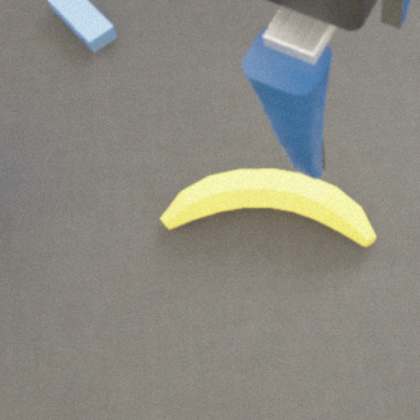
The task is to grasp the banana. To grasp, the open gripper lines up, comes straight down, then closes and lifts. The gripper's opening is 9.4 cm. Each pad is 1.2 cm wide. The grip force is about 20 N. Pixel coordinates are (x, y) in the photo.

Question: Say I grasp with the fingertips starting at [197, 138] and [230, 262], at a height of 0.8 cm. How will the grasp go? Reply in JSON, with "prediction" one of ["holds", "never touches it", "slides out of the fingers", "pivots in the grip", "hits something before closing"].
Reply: {"prediction": "holds"}
